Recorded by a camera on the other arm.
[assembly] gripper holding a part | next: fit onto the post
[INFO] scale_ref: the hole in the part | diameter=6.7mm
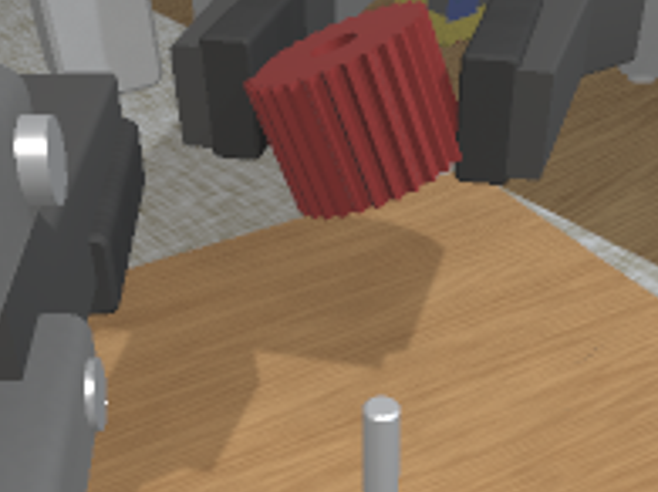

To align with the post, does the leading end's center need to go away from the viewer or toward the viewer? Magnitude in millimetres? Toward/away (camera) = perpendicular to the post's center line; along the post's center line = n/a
Away, 0.7 mm
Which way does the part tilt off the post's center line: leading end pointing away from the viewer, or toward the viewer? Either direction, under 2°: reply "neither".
Toward
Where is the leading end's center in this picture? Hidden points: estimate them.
[381, 172]
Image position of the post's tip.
[381, 406]
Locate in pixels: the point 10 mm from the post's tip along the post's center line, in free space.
[381, 359]
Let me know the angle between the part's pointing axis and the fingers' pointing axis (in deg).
88°
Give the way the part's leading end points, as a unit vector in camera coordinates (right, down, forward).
[0.38, 0.76, 0.53]
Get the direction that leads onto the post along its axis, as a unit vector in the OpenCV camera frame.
[0.04, 0.73, 0.68]
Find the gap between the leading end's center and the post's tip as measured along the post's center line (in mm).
43.3 mm
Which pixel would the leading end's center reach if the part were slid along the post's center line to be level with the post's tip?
[380, 409]
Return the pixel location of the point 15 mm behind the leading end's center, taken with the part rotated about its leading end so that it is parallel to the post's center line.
[382, 65]
